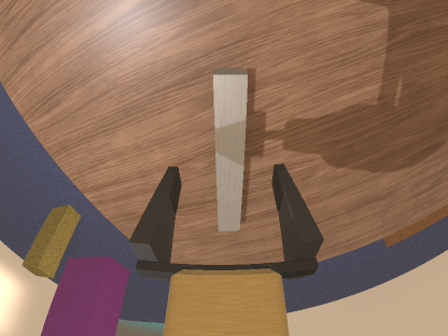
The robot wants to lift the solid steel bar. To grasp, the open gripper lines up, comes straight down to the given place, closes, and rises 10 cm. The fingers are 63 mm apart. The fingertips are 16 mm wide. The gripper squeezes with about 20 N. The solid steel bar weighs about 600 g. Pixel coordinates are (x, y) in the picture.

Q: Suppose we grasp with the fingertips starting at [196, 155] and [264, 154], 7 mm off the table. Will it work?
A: Yes
